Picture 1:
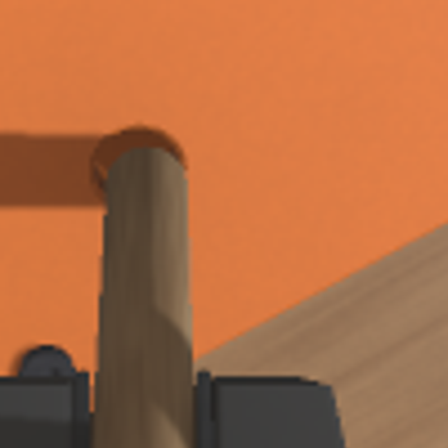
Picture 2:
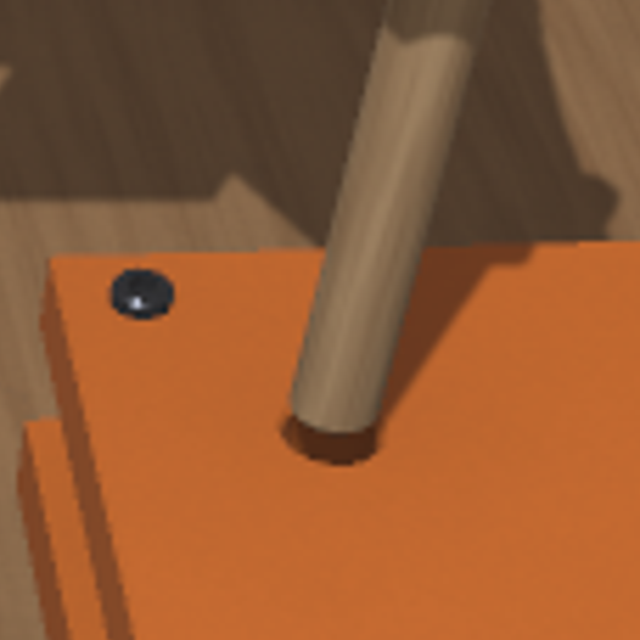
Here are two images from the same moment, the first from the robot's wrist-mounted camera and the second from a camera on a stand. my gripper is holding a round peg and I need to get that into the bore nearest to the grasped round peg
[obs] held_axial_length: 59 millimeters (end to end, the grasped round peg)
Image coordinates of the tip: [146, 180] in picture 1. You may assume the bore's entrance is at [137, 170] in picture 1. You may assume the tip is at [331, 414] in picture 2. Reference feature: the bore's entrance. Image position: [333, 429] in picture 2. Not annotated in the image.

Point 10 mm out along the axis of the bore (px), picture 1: [148, 223]
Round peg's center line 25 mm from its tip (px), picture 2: [418, 78]
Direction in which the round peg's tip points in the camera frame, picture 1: [0.01, -0.50, 0.86]
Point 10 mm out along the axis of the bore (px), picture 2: [360, 308]
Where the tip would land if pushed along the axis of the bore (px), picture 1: [145, 172]
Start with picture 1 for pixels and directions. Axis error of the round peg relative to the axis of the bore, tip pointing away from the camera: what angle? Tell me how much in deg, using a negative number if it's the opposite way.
1.4
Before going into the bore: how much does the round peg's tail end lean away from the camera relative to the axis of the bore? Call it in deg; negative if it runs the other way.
-1.4
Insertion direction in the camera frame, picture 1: [-0.07, -0.51, 0.86]
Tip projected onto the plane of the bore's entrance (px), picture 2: [327, 433]
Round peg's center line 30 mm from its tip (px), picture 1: [144, 364]
